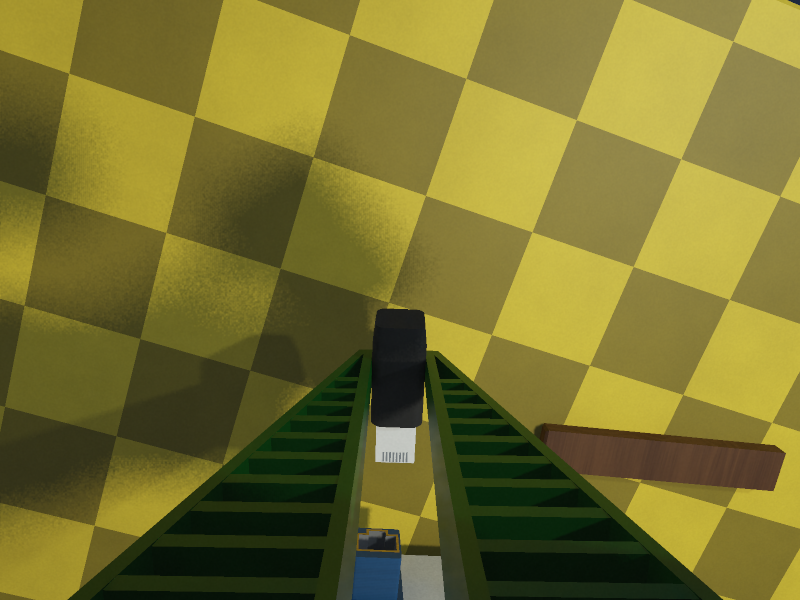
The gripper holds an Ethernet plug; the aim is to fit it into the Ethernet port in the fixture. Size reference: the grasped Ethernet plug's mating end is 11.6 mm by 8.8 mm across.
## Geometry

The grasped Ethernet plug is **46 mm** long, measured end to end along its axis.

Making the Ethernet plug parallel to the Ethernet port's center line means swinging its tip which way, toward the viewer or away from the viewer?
Toward
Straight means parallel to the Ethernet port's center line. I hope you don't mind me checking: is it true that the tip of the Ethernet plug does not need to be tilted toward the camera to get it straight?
No
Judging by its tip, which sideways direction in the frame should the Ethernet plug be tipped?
Left
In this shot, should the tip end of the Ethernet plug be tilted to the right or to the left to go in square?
It should be tilted to the left.
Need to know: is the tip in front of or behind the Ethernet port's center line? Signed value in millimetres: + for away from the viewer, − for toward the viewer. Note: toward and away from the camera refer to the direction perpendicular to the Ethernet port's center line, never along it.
-4.0
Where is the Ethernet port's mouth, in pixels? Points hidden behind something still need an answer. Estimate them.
[377, 542]
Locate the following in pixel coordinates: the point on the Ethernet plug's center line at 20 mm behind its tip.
[397, 399]
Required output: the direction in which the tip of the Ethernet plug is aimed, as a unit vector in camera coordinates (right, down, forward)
[-0.04, 0.92, 0.39]
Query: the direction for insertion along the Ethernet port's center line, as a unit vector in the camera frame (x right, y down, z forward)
[-0.09, 0.96, 0.25]
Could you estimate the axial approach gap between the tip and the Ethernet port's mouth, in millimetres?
33.9
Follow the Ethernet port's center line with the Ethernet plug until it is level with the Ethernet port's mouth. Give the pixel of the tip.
[385, 551]
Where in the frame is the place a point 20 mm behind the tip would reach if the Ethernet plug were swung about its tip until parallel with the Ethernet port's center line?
[400, 395]
